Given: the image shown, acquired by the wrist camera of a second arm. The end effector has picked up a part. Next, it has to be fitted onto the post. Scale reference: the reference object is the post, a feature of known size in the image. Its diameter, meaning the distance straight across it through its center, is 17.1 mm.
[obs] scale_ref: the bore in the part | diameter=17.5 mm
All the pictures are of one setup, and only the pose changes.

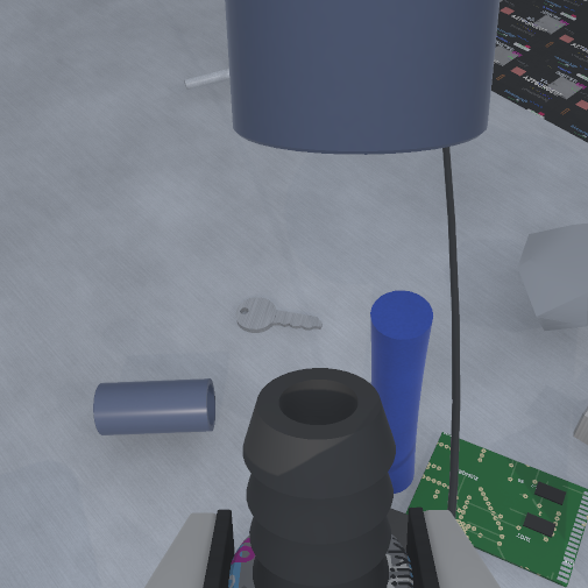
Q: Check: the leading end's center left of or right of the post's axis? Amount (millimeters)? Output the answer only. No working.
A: Right, 3.8 mm
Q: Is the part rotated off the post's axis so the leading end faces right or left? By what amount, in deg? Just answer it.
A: 0°
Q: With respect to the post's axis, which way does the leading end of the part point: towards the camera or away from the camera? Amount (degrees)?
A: Towards, 3°
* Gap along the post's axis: 29.0 mm

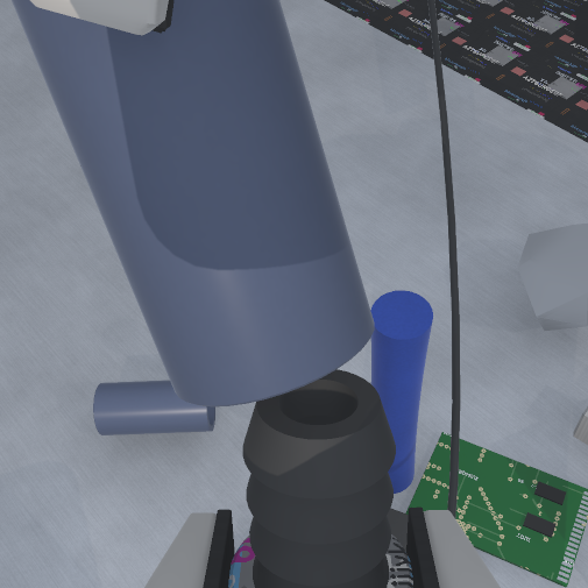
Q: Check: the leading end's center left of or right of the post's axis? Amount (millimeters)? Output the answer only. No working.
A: Left, 4.5 mm
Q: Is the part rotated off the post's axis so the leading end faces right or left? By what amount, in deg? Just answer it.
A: Right, 16°
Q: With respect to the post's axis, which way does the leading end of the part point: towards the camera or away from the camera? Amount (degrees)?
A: Towards, 10°
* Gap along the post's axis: 5.6 mm

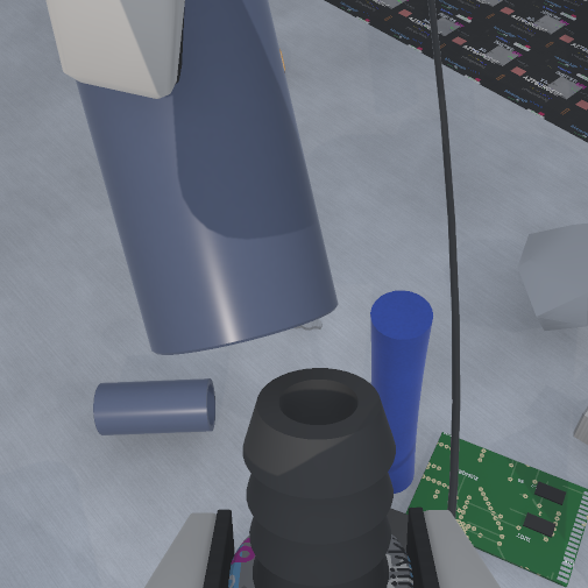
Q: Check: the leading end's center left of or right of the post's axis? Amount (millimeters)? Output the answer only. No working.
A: Left, 7.6 mm
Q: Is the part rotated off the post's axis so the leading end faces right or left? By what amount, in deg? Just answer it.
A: Right, 11°
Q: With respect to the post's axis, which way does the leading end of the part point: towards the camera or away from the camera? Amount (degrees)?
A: Towards, 21°
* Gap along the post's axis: 4.4 mm

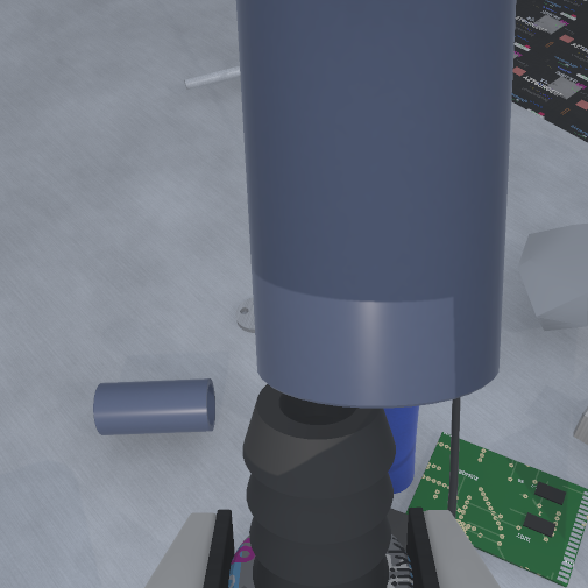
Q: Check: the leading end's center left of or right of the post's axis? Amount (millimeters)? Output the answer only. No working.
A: Right, 5.7 mm
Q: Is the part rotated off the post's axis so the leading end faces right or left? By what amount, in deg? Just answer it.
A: Right, 2°
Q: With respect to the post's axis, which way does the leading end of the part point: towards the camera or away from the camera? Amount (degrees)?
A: Towards, 14°
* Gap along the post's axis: 9.5 mm

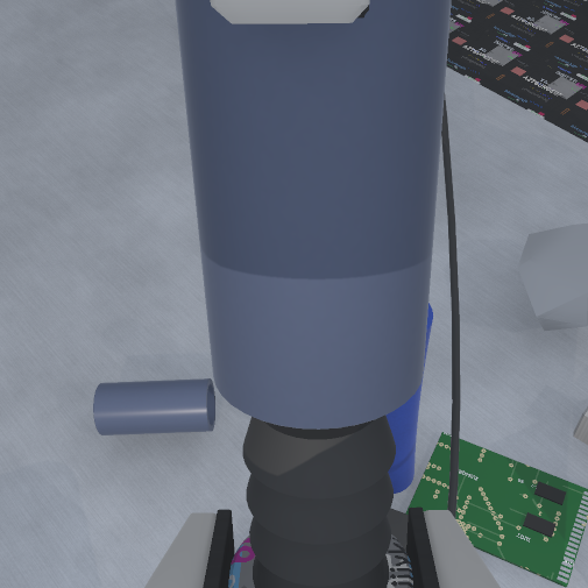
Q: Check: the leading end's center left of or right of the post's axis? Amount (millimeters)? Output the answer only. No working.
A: 0.0 mm
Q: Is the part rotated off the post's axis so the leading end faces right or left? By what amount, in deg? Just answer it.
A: 0°
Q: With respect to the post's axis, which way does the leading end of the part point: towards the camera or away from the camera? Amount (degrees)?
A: 0°
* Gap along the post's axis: 4.2 mm

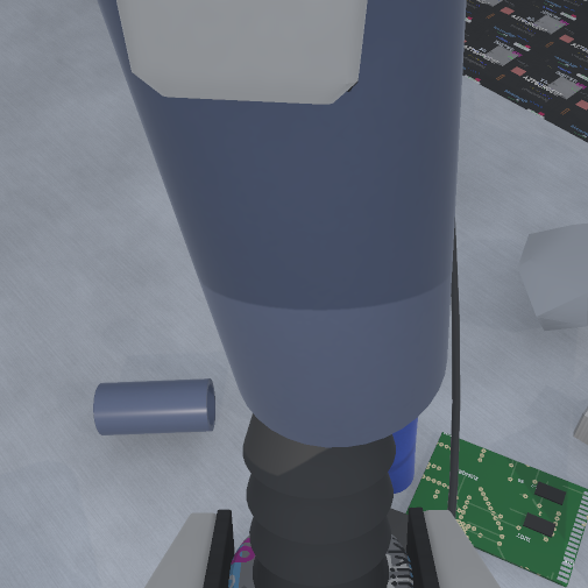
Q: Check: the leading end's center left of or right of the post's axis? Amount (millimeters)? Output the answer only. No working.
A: Right, 2.2 mm
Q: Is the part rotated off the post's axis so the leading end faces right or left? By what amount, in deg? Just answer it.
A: Right, 6°
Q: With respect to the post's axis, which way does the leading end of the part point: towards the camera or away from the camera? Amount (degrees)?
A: Away, 23°
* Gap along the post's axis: 6.0 mm
